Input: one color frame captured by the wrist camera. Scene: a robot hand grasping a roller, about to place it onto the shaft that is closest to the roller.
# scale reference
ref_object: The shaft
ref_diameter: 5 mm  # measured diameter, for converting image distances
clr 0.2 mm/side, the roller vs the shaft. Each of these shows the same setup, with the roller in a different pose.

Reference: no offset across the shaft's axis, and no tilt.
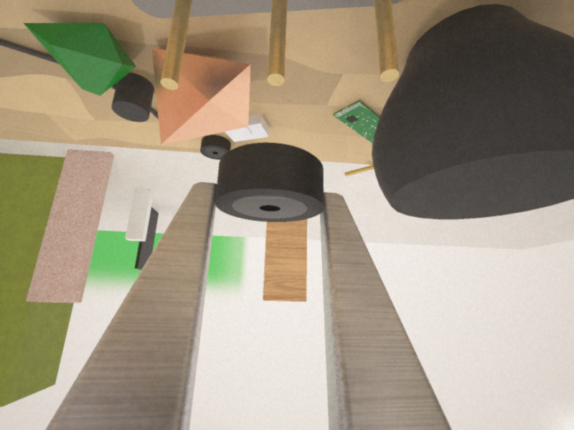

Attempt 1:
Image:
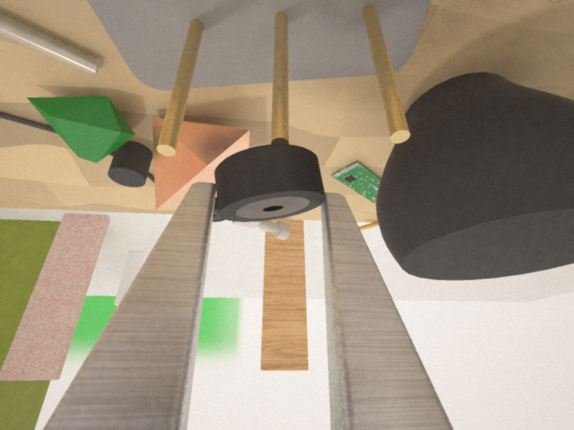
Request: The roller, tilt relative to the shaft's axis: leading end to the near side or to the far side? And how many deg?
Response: Near side, 14 degrees
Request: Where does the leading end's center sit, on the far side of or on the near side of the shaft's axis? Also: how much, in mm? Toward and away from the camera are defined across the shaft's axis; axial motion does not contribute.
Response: 0 mm
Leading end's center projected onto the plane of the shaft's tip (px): (267, 144)

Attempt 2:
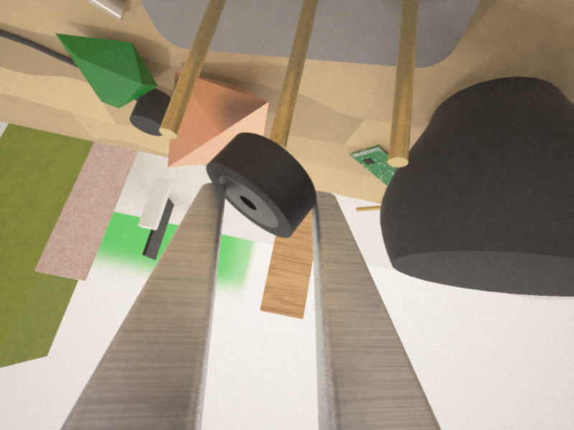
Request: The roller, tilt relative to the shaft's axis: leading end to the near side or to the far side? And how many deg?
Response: Far side, 1 degree
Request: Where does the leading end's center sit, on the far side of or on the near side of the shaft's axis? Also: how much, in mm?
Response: Near side, 1 mm
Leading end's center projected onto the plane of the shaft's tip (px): (281, 146)
